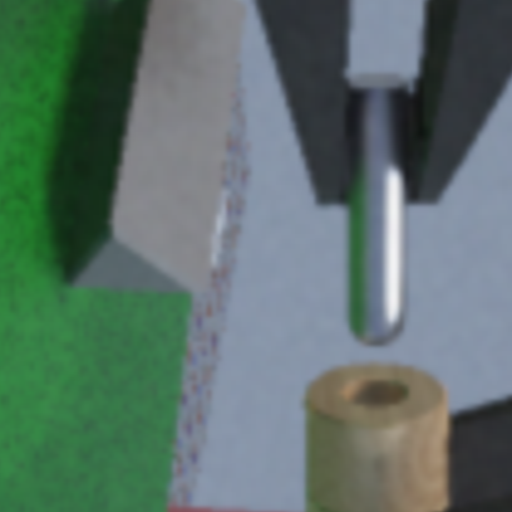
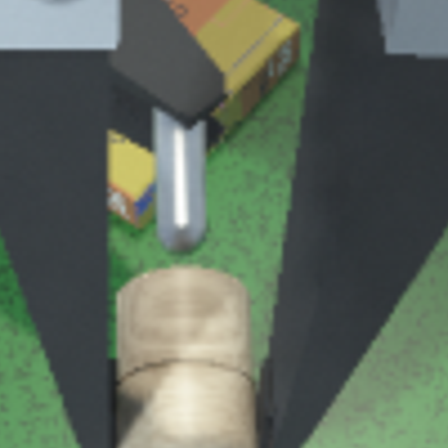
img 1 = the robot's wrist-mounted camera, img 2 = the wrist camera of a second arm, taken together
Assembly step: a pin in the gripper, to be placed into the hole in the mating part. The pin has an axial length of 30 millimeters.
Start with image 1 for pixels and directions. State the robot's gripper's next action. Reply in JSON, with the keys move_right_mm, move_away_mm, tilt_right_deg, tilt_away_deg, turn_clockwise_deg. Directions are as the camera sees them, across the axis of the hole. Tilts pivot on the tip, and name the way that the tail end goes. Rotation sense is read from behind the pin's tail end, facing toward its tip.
{"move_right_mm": 0.0, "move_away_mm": 0.0, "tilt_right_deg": 0, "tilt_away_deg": 0, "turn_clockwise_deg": 0}
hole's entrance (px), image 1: (376, 391)
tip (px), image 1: (376, 344)
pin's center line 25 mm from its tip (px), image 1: (377, 125)
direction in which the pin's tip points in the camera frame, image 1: [0.01, 0.94, 0.34]
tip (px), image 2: (182, 253)
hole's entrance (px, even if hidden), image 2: (183, 296)
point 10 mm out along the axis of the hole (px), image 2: (181, 223)
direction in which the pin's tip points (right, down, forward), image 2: [0.00, 0.93, -0.36]
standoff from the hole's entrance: 5.9 mm
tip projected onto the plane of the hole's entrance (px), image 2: (183, 296)
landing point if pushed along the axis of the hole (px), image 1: (376, 391)
